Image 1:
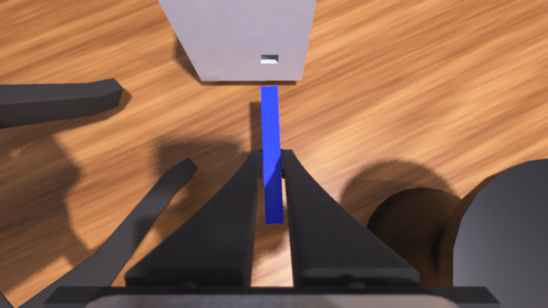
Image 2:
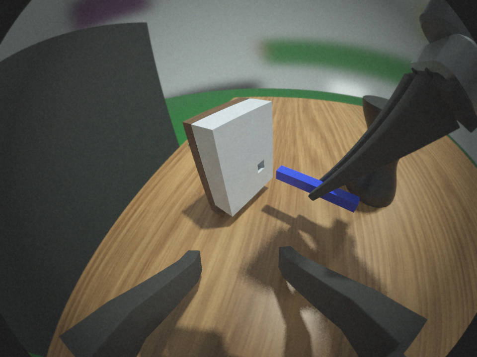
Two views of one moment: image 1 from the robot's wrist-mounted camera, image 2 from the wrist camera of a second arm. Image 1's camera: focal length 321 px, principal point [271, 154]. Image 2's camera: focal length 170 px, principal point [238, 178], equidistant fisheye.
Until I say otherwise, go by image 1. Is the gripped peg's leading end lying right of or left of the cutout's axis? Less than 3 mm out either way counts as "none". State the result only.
none
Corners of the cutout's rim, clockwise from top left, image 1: [260, 54], [278, 54], [278, 63], [261, 63]

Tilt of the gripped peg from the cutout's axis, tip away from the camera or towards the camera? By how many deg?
Towards, 1°

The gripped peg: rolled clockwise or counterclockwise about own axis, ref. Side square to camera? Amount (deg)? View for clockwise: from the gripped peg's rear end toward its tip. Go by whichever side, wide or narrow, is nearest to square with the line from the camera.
Hard to tell from this view: somewhere between 23° clockwise and 5° counterclockwise. I'd look again from closer, or from another side.
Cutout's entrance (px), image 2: [261, 166]

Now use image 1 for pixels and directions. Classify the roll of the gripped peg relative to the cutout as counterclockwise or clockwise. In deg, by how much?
Unclear from this view: probably between 18° clockwise and 11° counterclockwise. I'd look again from closer, or from another side.
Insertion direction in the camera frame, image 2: [-0.74, -0.37, 0.56]

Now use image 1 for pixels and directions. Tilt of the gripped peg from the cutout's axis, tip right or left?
Left

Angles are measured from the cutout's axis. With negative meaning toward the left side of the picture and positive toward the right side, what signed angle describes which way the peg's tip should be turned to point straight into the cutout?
+2°
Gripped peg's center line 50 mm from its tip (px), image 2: [329, 193]
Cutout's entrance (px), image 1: [269, 59]
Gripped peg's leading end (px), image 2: [278, 171]
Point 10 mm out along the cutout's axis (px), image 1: [269, 74]
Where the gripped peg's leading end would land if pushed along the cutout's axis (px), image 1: [269, 57]
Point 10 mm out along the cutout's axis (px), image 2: [269, 169]
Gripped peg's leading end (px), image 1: [269, 89]

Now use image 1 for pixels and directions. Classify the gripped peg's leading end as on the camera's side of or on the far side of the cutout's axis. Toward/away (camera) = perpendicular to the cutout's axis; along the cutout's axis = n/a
Camera's side

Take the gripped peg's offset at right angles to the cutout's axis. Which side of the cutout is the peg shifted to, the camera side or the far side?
The camera side, 2.1 mm.
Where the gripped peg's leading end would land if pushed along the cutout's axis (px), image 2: [260, 164]
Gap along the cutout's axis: 20.0 mm

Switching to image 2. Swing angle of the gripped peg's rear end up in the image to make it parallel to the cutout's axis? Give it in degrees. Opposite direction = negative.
-1

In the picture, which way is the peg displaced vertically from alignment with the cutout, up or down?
Up

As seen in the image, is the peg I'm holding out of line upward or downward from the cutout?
upward
